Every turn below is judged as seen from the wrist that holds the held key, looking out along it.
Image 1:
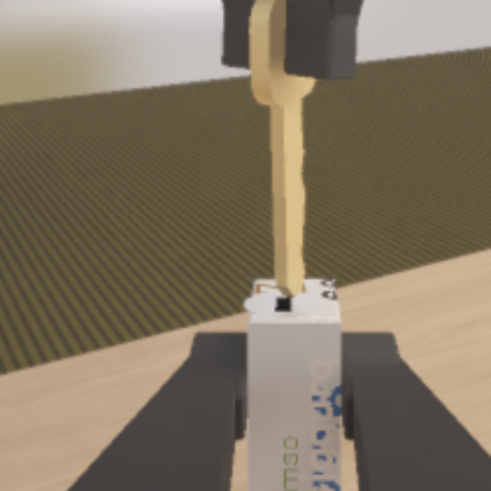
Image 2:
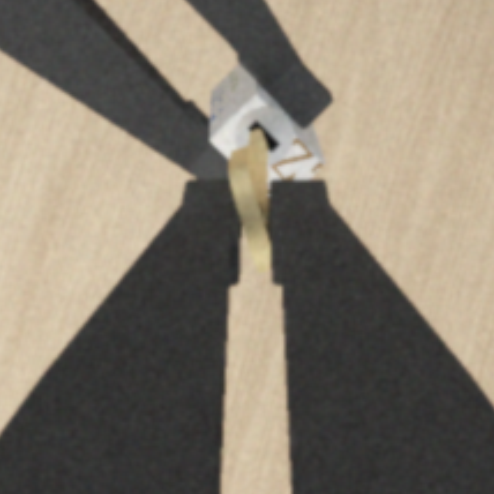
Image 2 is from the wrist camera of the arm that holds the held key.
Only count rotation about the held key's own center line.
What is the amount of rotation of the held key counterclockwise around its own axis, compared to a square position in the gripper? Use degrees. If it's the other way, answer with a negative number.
18
